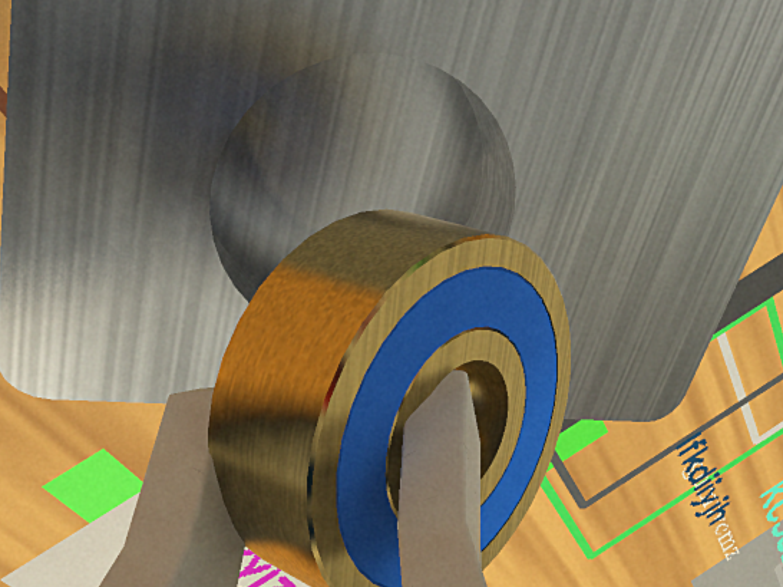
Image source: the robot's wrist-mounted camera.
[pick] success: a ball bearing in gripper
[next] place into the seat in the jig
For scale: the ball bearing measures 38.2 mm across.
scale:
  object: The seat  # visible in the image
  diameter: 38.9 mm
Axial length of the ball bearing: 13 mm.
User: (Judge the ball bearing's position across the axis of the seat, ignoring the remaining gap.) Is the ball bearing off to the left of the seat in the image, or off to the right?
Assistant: It's off to the left.
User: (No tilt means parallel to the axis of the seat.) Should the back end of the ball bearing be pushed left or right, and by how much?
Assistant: Left, 31.1°
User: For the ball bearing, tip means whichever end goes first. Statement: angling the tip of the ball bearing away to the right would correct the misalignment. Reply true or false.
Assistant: true
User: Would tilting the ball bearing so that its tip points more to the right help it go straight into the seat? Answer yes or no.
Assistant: yes
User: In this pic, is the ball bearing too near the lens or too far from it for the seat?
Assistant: Too far
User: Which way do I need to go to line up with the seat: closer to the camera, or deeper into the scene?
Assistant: Closer to the camera.
